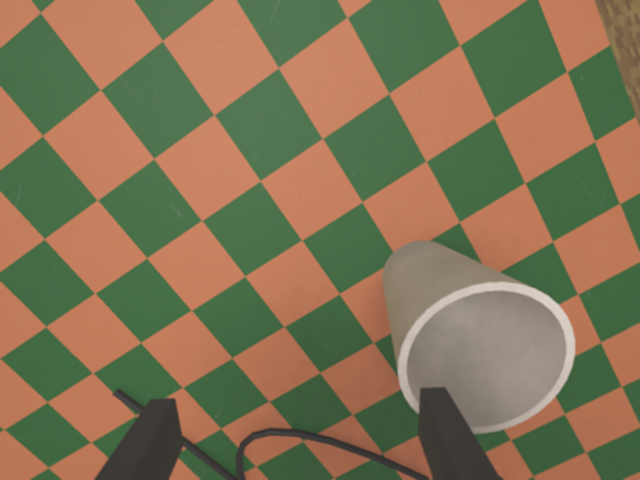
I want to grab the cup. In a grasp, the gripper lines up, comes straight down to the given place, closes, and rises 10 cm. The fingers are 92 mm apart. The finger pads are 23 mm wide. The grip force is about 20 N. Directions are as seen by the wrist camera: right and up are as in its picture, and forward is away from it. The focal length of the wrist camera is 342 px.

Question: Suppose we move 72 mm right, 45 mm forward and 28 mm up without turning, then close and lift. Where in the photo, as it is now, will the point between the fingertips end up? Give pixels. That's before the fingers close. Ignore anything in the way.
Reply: (444, 317)

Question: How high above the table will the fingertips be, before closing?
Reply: 56 mm

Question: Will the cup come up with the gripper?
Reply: Yes.

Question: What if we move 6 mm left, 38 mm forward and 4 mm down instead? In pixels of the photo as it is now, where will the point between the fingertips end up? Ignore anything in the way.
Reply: (292, 385)

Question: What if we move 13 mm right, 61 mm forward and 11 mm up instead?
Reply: (329, 342)

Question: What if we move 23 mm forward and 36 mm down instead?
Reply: (302, 470)

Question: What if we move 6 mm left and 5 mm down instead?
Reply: (282, 430)

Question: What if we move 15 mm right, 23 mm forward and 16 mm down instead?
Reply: (335, 427)

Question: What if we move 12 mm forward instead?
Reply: (301, 402)
